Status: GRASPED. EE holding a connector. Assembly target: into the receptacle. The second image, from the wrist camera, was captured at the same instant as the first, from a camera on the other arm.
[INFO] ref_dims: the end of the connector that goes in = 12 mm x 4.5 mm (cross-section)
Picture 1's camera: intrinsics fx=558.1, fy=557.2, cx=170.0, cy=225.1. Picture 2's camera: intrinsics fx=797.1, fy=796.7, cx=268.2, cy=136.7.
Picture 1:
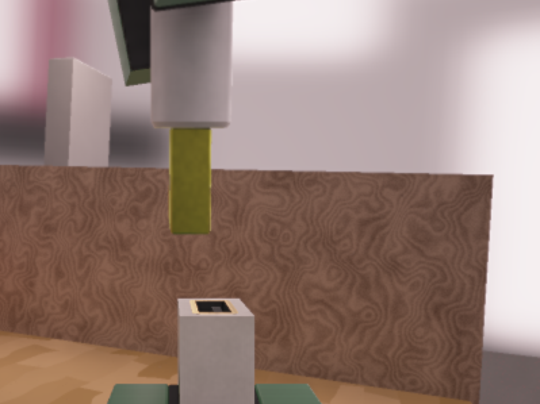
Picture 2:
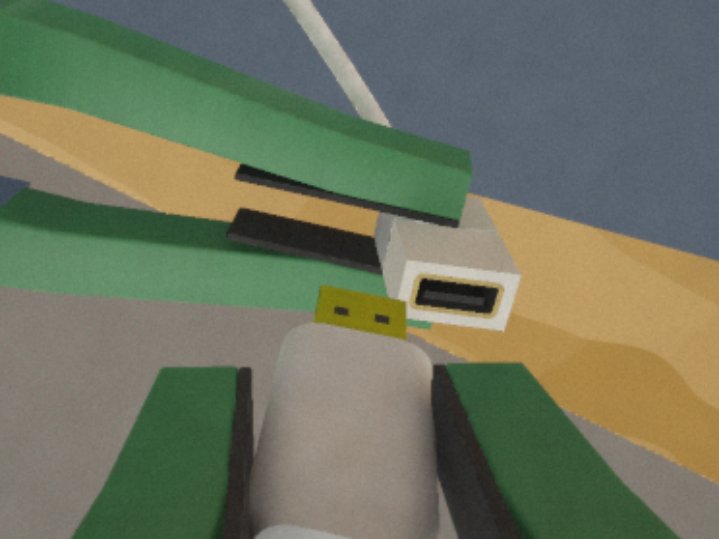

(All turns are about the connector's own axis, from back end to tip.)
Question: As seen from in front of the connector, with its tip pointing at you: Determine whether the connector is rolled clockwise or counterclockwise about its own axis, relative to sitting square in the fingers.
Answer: Counterclockwise
